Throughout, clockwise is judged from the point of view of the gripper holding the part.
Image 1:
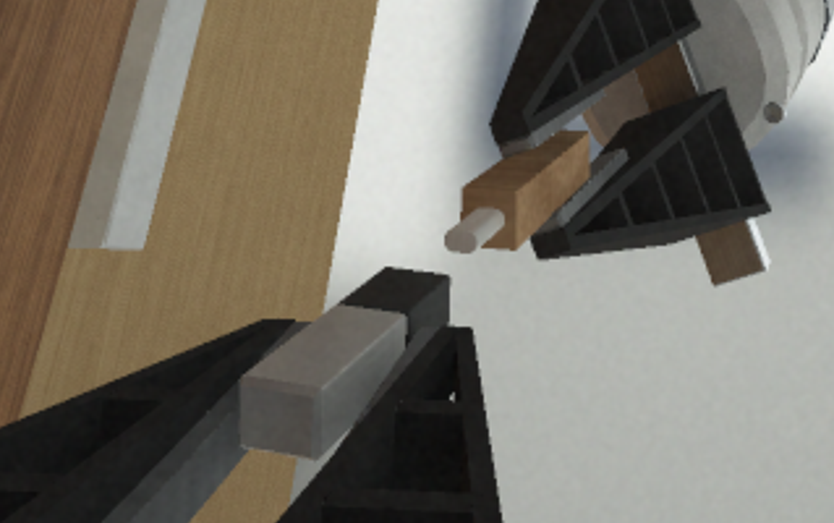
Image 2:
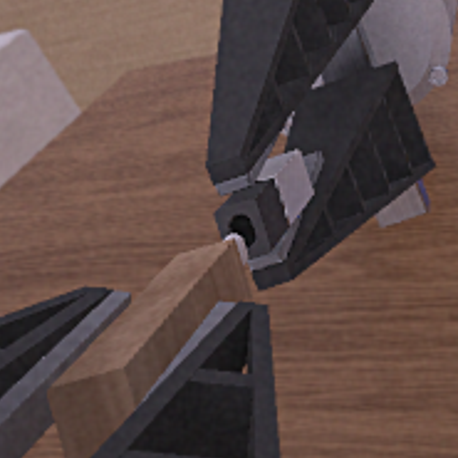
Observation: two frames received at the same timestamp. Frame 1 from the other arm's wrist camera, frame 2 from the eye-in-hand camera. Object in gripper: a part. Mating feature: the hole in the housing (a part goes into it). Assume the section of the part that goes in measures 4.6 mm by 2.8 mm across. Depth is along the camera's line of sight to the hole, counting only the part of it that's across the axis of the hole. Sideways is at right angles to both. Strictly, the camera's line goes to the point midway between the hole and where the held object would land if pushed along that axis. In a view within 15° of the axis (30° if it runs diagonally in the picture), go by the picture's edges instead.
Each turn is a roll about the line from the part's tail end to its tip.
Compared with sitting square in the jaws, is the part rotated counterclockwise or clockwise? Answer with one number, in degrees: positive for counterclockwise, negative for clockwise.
22
